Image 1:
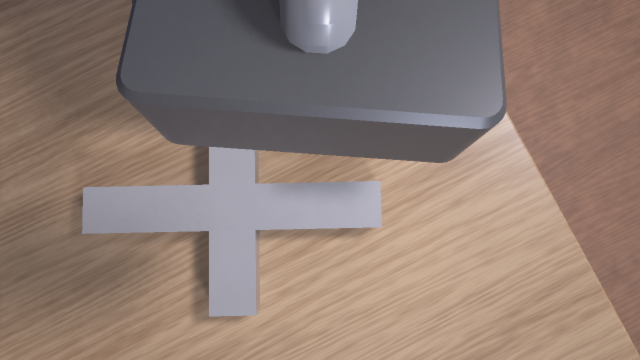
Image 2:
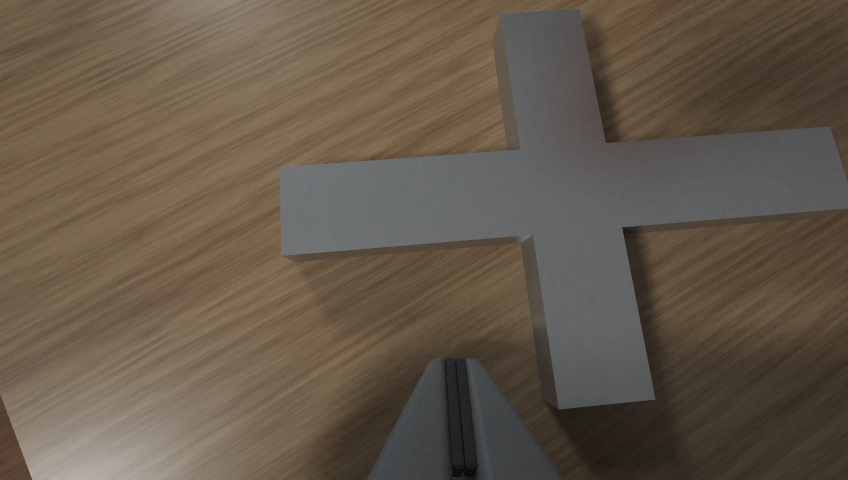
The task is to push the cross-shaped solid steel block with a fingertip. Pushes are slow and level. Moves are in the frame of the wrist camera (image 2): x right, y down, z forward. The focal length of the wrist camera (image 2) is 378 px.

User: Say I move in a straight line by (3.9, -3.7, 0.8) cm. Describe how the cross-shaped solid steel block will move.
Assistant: It slides, and turns counterclockwise by about 25° (seen from above).
